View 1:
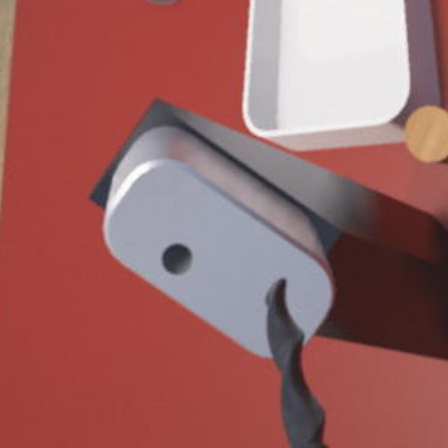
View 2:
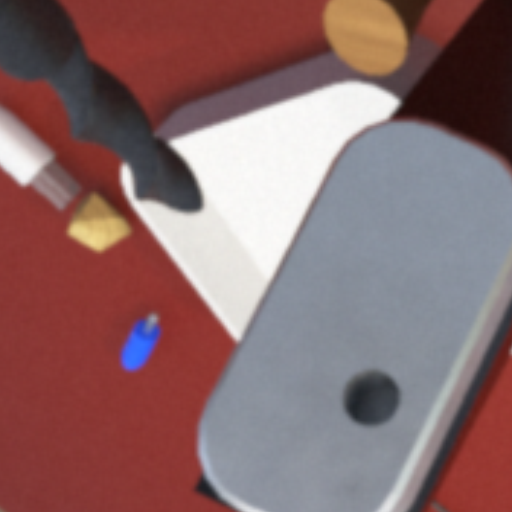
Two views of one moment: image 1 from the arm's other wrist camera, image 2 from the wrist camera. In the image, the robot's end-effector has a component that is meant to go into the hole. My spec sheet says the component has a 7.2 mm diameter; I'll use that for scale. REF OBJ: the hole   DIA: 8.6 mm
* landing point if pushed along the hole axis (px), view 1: (255, 201)
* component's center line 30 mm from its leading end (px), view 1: (302, 409)
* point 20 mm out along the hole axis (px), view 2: (353, 376)
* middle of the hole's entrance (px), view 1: (177, 259)
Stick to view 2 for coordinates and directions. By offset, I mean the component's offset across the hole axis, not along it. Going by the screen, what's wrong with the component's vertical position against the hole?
It's high
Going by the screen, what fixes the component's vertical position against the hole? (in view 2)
Bring it lower
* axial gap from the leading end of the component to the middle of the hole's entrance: 37.9 mm
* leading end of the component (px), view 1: (276, 292)
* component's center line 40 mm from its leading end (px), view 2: (33, 40)
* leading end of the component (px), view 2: (176, 197)
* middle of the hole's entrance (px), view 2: (371, 397)
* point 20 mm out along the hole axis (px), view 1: (176, 308)
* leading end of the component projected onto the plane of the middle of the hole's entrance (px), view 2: (249, 276)
